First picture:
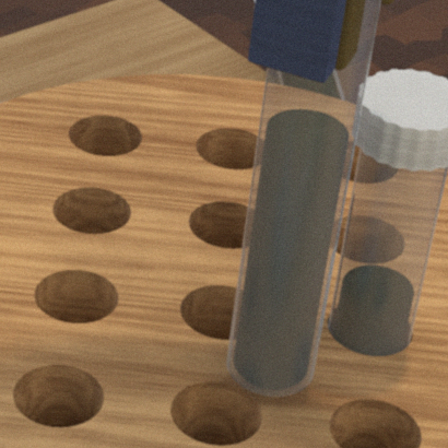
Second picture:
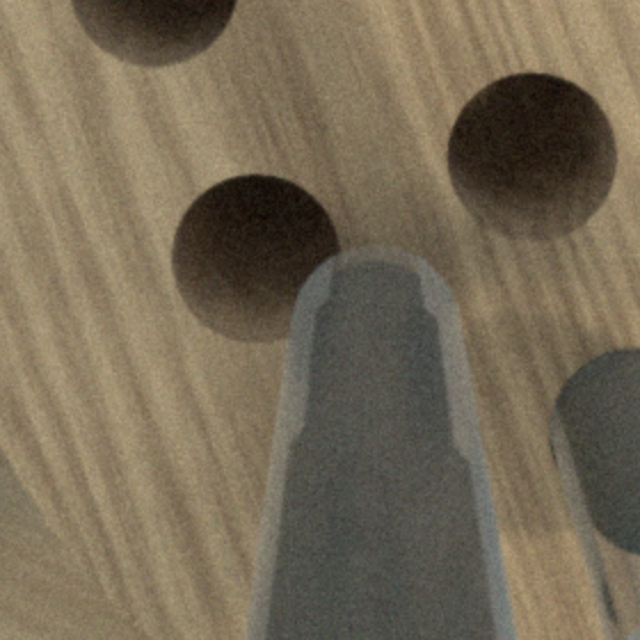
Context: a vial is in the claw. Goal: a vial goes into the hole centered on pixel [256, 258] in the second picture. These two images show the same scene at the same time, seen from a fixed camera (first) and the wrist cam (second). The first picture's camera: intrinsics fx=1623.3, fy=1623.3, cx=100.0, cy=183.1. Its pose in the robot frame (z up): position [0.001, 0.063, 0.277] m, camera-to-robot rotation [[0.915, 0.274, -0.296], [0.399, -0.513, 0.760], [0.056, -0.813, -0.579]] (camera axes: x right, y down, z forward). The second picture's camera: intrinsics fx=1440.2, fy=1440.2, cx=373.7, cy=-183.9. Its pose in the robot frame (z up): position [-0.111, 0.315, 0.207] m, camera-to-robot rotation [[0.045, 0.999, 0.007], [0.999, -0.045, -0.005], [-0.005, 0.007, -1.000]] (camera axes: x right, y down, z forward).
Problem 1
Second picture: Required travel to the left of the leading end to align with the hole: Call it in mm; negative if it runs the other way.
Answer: 13.8

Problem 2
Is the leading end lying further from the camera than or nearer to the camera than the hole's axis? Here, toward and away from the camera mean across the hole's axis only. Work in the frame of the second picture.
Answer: Further

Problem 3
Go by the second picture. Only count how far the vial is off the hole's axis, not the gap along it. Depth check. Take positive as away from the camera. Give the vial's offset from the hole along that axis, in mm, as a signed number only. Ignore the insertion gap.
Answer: +4.2

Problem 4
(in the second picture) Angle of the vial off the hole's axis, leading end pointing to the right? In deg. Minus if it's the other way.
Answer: -1
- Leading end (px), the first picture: (269, 370)
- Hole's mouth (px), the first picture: (216, 413)
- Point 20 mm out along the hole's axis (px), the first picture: (226, 338)
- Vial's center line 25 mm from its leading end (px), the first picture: (284, 274)
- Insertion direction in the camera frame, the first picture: [-0.06, 0.81, 0.58]
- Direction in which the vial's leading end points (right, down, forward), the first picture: [-0.06, 0.82, 0.57]
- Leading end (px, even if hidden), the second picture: (375, 327)
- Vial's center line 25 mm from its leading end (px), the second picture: (377, 428)
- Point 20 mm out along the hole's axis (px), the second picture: (237, 324)
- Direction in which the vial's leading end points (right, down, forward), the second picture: [0.00, -0.01, 1.00]
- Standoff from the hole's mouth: 4.1 mm
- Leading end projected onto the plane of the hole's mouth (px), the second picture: (375, 313)
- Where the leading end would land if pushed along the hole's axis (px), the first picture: (267, 384)

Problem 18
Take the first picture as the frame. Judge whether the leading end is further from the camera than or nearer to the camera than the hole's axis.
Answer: Further

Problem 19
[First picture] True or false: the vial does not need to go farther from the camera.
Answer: True

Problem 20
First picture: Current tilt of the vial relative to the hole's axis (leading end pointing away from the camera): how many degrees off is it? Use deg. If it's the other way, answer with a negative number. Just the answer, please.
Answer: -1
